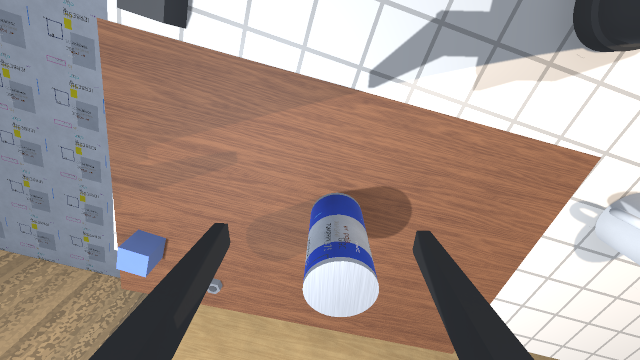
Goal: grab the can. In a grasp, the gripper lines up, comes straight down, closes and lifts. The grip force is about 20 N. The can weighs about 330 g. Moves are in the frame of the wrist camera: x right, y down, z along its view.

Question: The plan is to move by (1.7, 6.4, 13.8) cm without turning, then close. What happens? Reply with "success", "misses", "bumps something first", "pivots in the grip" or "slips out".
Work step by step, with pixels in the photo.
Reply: Open fingertips: (298, 270) and (379, 273)
Their height above the table: 9.9 cm
Way in: clear.
The fingers overlap it by 2.3 cm from their tips.
Width at the pads: 6.5 cm
Once gripped, the pads press on it head-on.
Weight: about 330 g
Center of mass: (337, 245), 0.1 cm horizontally from the middle of where it's gripped
The pads can hold that.
Answer: success
